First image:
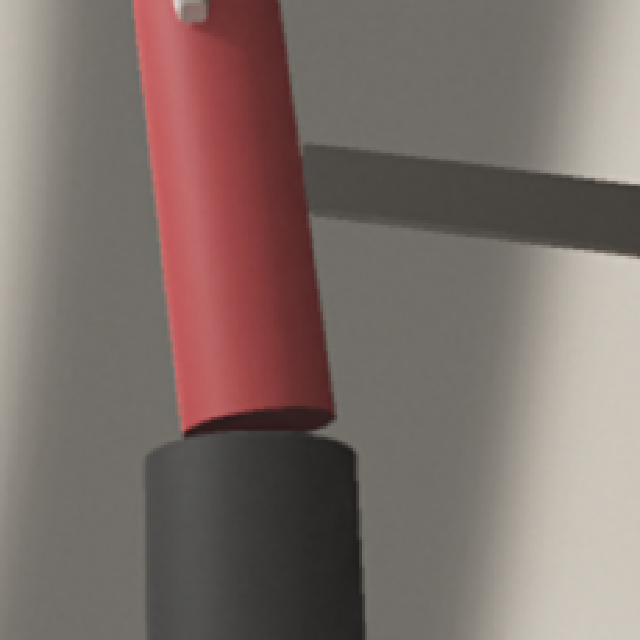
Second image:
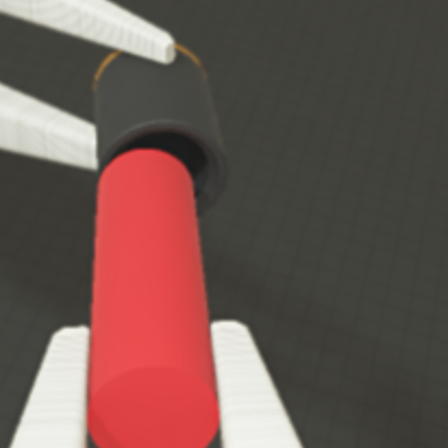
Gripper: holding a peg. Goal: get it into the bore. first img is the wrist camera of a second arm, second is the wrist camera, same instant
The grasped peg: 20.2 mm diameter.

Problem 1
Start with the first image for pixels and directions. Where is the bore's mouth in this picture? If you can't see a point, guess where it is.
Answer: (250, 457)

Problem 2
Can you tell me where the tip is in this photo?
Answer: (259, 426)

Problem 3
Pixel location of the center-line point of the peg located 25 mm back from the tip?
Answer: (237, 245)

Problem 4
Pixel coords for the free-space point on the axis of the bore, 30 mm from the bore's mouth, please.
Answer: (244, 246)

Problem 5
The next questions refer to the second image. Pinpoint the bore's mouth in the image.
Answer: (162, 177)

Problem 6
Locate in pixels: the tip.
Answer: (145, 191)

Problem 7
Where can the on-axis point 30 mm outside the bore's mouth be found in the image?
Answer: (174, 264)

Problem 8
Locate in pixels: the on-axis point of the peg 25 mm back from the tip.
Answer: (148, 255)

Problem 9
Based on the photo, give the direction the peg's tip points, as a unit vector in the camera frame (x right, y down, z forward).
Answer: [-0.05, -0.49, 0.87]

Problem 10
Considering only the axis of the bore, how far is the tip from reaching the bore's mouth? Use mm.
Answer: 3.1 mm

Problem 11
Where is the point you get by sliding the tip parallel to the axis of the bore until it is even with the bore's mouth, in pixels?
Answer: (144, 183)

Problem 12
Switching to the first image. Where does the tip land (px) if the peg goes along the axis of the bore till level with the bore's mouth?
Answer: (260, 450)

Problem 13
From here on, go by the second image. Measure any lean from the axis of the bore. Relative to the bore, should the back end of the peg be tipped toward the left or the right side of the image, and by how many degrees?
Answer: Toward the right side, 2 degrees

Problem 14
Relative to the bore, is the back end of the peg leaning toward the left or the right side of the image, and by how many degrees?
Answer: Toward the left side, 2 degrees

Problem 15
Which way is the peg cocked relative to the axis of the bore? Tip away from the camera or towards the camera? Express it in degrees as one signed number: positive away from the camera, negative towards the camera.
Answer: +5

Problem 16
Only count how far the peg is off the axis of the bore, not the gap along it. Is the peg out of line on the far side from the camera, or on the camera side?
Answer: On the far side from the camera, 1.0 mm.

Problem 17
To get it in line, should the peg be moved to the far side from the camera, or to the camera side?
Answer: To the camera side, 1.0 mm.

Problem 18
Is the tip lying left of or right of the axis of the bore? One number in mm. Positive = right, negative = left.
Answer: -4.0

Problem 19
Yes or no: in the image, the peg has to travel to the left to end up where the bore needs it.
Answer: No
